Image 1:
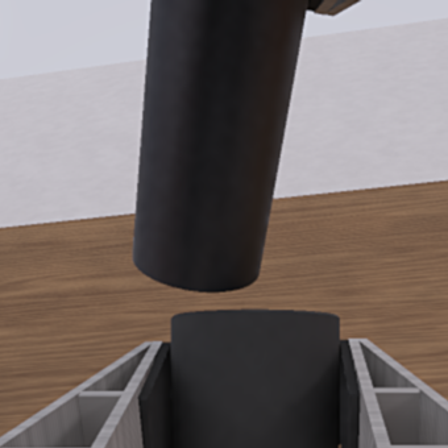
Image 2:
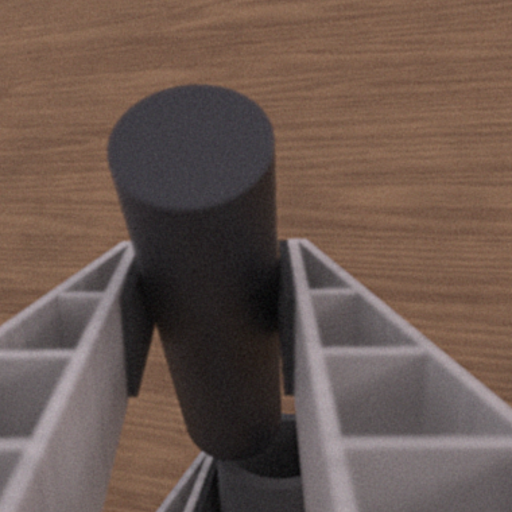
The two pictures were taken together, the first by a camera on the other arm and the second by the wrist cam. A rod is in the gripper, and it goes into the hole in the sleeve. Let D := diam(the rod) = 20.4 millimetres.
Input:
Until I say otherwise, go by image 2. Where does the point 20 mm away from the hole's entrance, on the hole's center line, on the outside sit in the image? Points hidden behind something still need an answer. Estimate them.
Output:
(277, 364)
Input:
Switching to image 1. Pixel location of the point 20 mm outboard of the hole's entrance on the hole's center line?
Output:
(255, 193)
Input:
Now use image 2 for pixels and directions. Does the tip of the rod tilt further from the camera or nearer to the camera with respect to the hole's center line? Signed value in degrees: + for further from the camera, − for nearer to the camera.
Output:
34.2
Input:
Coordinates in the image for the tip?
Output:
(232, 414)
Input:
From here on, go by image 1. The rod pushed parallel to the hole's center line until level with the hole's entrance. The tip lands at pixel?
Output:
(196, 315)
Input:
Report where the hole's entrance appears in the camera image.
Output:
(255, 316)
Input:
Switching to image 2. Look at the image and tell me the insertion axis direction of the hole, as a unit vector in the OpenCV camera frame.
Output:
[0.06, 0.92, 0.38]
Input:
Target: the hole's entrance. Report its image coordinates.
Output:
(280, 447)
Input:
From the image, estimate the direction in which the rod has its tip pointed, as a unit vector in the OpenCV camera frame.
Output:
[0.08, 0.55, 0.83]
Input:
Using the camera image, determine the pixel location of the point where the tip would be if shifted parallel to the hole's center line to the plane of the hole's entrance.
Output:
(235, 447)
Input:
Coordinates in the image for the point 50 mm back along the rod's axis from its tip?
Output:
(212, 285)
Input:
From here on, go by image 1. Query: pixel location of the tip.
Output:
(196, 262)
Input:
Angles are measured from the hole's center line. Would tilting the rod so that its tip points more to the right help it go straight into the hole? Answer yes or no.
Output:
yes
